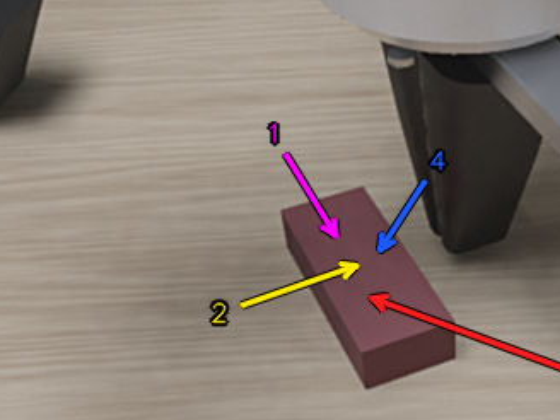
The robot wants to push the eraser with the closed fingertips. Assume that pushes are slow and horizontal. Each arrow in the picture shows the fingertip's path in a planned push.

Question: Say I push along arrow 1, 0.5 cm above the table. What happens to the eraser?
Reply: It slides along with almost no turn.
